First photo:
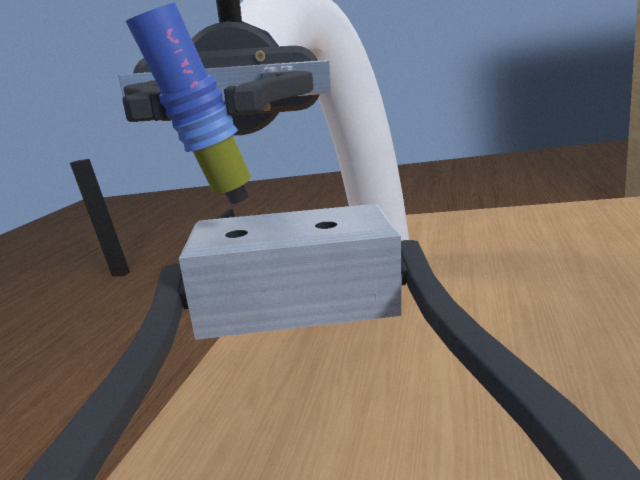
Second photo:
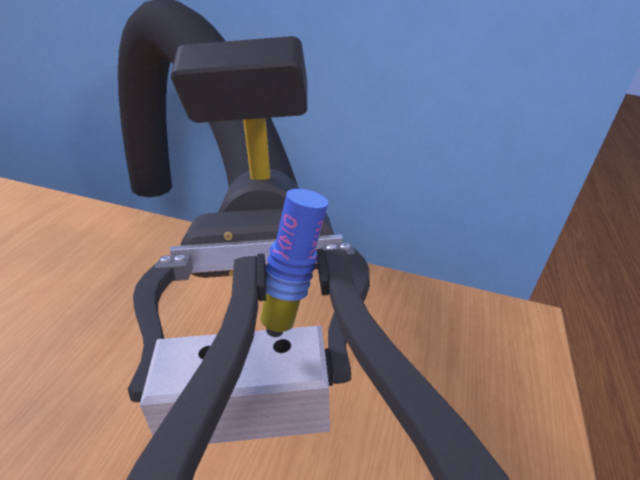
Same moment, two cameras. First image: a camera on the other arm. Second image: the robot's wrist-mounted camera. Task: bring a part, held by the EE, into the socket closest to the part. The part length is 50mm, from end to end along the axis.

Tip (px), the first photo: [239, 198]
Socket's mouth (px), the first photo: [236, 233]
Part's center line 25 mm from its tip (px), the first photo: [199, 115]
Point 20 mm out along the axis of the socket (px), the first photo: [226, 164]
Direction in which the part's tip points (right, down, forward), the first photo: [0.32, 0.82, 0.48]
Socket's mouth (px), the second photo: [282, 346]
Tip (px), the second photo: [274, 331]
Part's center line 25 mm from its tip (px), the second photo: [289, 270]
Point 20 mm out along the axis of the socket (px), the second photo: [277, 304]
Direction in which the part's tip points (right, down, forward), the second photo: [-0.25, 0.85, 0.46]
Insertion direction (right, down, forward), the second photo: [0.02, 0.81, 0.59]
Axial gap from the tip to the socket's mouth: 0.0096 m
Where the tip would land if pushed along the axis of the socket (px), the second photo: [276, 351]
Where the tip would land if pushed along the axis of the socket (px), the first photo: [243, 230]
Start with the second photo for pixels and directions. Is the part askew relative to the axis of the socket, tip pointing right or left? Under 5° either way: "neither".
Left
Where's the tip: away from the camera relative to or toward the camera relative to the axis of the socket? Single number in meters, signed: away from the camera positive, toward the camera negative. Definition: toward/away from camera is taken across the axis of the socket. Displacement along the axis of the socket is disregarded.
-0.0019
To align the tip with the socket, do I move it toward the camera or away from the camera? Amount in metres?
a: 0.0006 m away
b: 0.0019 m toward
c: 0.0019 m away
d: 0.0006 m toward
c
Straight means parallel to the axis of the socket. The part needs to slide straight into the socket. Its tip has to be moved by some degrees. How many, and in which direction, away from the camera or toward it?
5 degrees, away from the camera.
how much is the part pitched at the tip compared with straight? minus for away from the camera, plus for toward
+5°
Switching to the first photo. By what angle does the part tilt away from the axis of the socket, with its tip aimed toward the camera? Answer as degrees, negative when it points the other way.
-5
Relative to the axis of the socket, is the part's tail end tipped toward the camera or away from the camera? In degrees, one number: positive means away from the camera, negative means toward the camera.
-5
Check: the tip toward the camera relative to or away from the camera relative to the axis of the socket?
Away
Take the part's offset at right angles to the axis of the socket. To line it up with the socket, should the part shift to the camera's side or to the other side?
the camera's side
